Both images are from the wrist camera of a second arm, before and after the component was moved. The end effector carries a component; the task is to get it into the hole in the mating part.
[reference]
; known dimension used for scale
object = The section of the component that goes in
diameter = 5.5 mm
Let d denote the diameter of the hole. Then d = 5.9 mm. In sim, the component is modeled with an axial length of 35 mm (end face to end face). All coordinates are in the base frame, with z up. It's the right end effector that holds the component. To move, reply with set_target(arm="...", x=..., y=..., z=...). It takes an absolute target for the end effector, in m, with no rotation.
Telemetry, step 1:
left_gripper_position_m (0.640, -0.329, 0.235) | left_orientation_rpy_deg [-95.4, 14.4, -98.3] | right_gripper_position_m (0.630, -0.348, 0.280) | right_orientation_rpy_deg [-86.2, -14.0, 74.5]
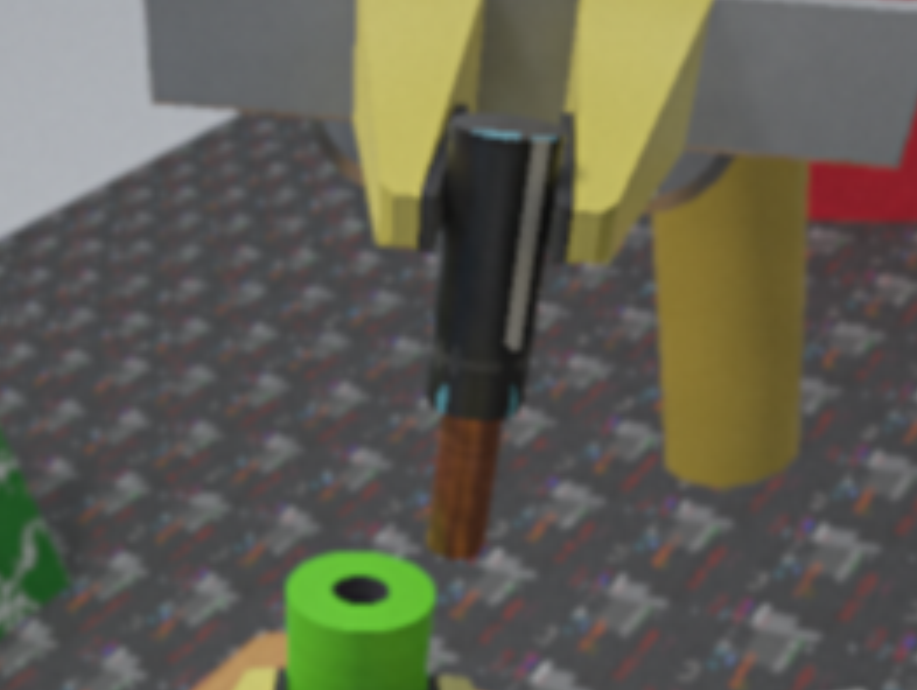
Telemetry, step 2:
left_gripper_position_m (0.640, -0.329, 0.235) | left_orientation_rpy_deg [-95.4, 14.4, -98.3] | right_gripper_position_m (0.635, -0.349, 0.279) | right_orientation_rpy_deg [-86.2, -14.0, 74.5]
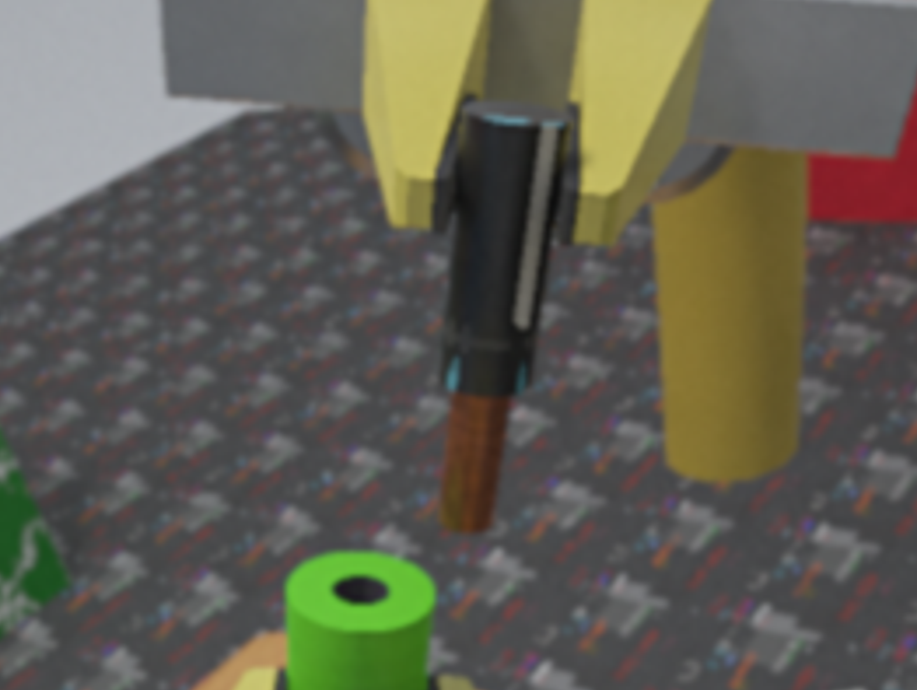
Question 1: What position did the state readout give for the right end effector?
(0.635, -0.349, 0.279)

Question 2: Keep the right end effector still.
set_target(arm="right", x=0.635, y=-0.349, z=0.279)

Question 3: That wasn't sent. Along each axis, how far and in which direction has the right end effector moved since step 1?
(0.005, -0.001, -0.001)
